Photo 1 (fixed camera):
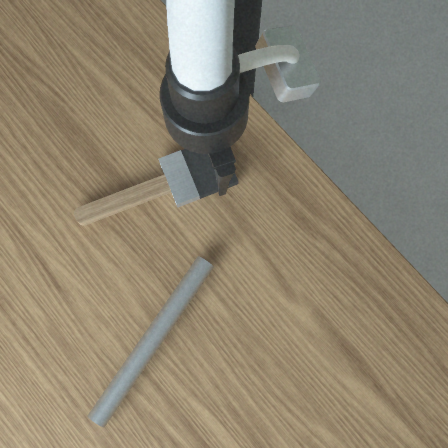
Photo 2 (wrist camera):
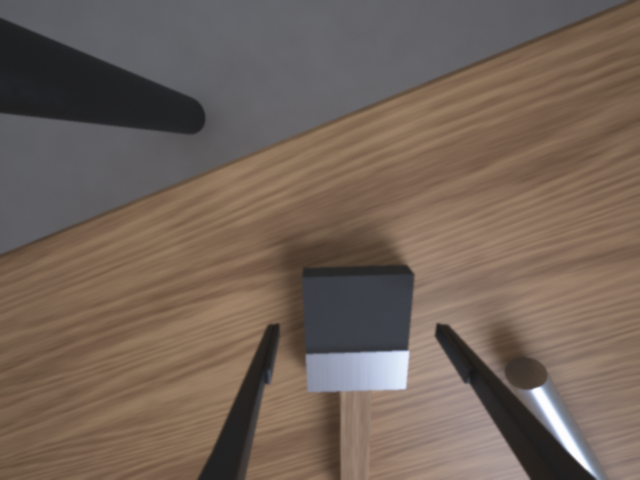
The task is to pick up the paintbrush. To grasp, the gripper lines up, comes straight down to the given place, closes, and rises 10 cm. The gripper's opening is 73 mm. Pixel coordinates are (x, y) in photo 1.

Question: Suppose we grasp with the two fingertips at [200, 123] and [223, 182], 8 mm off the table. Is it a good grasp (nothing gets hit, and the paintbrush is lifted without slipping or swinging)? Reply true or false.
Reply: false
